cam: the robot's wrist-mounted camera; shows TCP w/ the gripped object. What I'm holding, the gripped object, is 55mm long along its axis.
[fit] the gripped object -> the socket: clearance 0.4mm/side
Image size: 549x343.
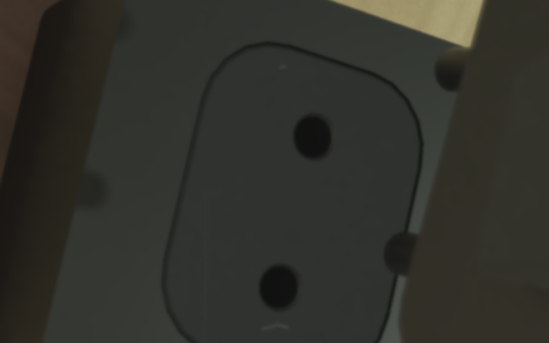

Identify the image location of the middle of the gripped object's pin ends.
(425, 161)
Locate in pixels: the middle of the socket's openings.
(297, 211)
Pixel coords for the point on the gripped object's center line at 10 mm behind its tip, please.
(483, 167)
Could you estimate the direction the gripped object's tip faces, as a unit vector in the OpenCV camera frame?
[-0.29, -0.10, 0.95]
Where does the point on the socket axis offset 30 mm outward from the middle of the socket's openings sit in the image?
(438, 211)
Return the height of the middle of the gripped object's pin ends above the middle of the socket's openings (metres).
0.0274
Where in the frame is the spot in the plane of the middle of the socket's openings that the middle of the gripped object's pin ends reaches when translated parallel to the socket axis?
(299, 170)
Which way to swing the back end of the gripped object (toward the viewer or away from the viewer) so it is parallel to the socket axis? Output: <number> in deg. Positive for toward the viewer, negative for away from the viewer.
-2
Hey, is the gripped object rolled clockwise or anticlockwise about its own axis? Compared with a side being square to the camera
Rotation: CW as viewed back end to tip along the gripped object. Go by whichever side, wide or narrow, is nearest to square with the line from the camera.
clockwise
